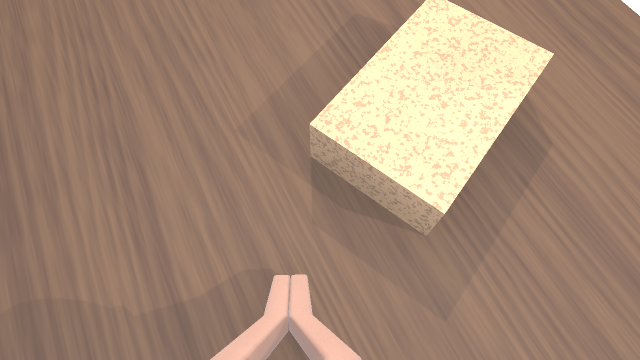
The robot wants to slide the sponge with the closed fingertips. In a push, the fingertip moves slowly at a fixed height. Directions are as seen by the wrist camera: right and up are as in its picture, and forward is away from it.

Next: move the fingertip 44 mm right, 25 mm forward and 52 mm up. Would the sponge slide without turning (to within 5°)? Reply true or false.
true

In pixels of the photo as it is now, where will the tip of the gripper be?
[391, 156]

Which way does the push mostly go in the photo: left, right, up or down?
up
